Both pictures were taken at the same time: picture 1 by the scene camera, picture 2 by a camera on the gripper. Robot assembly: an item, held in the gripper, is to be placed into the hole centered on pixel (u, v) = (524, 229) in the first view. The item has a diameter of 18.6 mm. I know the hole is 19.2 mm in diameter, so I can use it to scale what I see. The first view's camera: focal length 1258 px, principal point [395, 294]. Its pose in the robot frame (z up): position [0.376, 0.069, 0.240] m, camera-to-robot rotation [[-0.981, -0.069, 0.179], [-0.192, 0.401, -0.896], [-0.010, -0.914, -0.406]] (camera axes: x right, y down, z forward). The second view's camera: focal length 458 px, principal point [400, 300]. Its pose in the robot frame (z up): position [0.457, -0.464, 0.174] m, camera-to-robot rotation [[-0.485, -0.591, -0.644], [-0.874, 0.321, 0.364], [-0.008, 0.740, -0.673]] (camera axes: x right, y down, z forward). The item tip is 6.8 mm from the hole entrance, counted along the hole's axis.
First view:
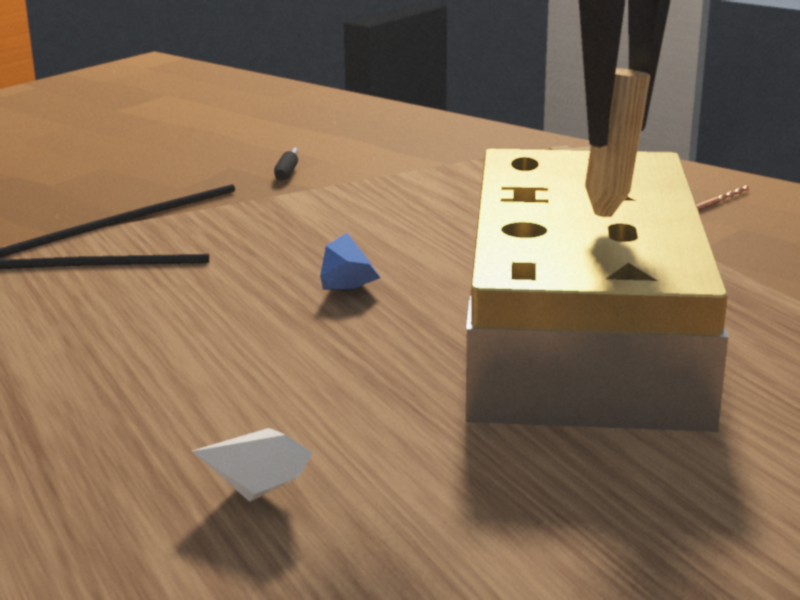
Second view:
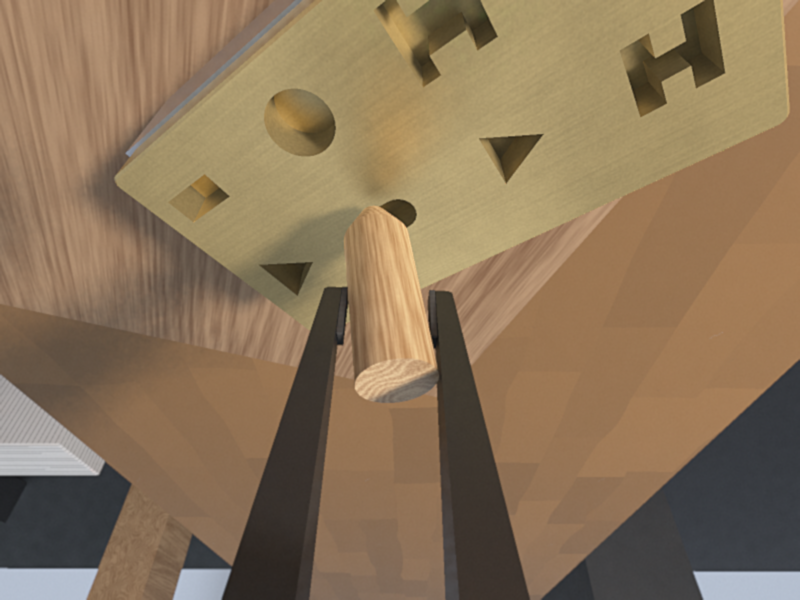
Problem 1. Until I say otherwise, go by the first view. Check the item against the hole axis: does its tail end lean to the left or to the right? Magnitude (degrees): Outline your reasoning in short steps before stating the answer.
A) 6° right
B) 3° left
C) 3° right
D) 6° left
Tip at [603, 215]
50 mm back along its center line: [622, 92]
If it were straight, that would be at [610, 93]
The difference has a component of 12.8 px to the right
At about 2.61 px/mm, that's 12.8 / 2.61 = 4.9 mm
Its tail end leans asin(4.9 / 50) = 6° that way, so its tip points to the left
So: A

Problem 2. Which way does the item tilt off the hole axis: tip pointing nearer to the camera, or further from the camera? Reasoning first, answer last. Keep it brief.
If it were straight, the item would be seen about 70° from end-on
It's seen about 76° from end-on
Its tail end leans 76 - 70 = 6° further from the camera, so its tip points nearer to the camera
So: Nearer

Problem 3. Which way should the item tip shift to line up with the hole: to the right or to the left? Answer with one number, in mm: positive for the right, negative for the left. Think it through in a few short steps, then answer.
Tip at [603, 215], hole at [524, 229]
Gap along the axis ≈ 6.8 mm
Pushed straight in, it lands at [602, 230]
Its miss has a component of 77.9 px to the right
Scale that way ≈ 2.48 px/mm
Offset = 77.9 / 2.48 = 31.4 mm
So: -31.4

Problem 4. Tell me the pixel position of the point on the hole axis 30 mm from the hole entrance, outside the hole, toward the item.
[526, 159]

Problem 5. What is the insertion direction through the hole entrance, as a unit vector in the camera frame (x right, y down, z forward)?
[0.01, 0.91, 0.41]

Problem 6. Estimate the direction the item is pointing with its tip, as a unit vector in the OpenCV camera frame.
[-0.10, 0.94, 0.32]

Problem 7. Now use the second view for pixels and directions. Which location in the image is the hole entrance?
[300, 124]

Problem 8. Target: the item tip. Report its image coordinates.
[372, 215]

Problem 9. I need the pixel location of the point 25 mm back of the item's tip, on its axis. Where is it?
[381, 275]

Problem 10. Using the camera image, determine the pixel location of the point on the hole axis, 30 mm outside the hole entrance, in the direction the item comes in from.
[279, 188]

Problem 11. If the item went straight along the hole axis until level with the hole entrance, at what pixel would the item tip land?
[373, 202]

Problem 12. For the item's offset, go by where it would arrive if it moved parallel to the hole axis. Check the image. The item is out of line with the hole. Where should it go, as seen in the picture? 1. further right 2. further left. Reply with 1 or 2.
2

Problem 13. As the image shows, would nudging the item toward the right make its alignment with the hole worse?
Yes
